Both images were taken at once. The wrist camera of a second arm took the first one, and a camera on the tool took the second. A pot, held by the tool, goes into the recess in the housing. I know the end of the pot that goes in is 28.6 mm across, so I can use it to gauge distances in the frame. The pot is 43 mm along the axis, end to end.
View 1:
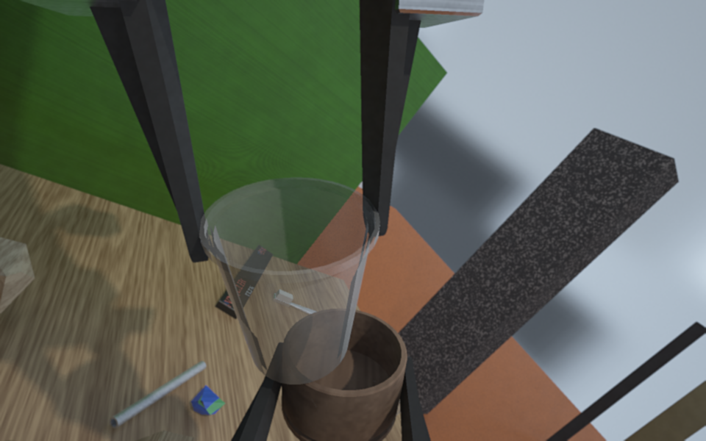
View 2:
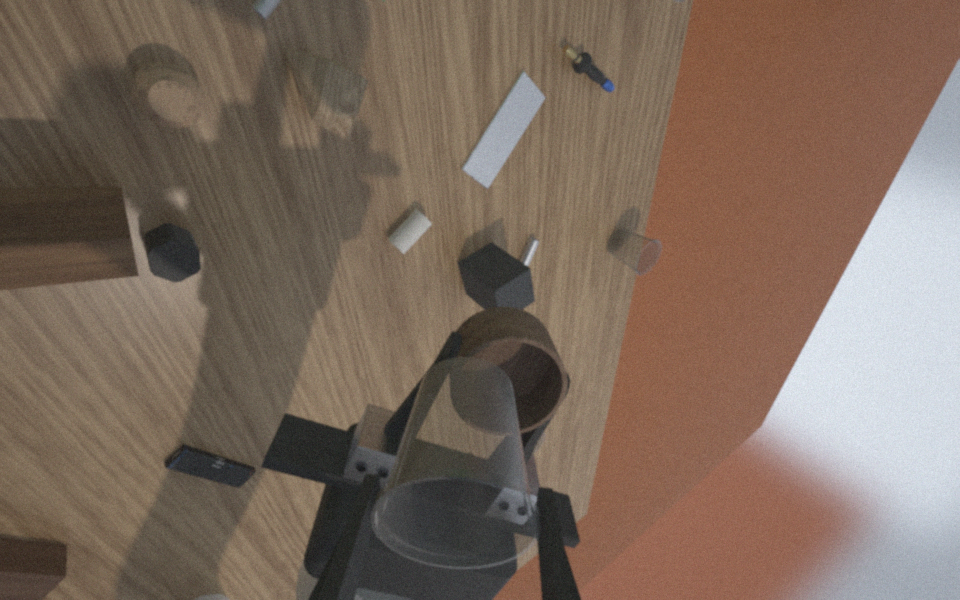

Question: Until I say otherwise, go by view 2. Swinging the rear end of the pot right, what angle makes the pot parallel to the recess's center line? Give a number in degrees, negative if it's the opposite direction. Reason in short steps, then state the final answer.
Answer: Leading end at (466, 391)
30 mm back along its center line: (459, 477)
If it were straight, that would be at (474, 461)
The difference has a component of 17.8 px left
At about 3.95 px/mm, that's 17.8 / 3.95 = 4.5 mm
Its rear end leans asin(4.5 / 30) = 9° that way, so its leading end points right
Answer: +9
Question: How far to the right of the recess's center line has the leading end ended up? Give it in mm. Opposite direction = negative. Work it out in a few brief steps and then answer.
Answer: Leading end at (466, 391), recess at (509, 389)
Gap along the axis ≈ 3.4 mm
Pushed straight in, it lands at (466, 385)
Its miss has a component of 41.8 px left
Scale that way ≈ 3.14 px/mm
Offset = 41.8 / 3.14 = 13.3 mm
Answer: -13.3
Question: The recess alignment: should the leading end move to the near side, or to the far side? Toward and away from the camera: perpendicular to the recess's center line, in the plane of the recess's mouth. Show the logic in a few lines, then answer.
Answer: View 2: leading end at (466, 391), recess at (509, 389)
View 1: leading end at (300, 338), recess at (345, 344)
Let g be the gap along the axis, d the offset away from view 2's camera, and s the offset to the right in view 2
s ≈ -13.3 mm
In view 2 it looks -2.4 mm out along the axis: 0.59 g + 0.81 d + 0.06 s = -2.4
In view 1 it looks 0.2 mm out along the axis: 0.76 g - 0.54 d + 0.36 s = 0.2
Solving: g = 3.4 mm, d = -4.5 mm
Answer: far side
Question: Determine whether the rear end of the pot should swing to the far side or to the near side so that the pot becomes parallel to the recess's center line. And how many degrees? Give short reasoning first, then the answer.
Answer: Leading end at (466, 391)
30 mm back along its center line: (459, 477)
If it were straight, that would be at (474, 461)
The difference has a component of 15.0 px to the far side
At about 3.01 px/mm, that's 15.0 / 3.01 = 5.0 mm
Its rear end leans asin(5.0 / 30) = 10° that way, so its leading end points to the near side
Answer: 10° to the near side
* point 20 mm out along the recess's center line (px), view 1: (351, 288)
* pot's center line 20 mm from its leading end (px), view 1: (297, 289)
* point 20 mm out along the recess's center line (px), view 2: (519, 430)
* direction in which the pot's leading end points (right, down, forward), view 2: [0.04, -0.57, 0.82]
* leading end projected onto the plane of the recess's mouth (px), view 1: (299, 347)
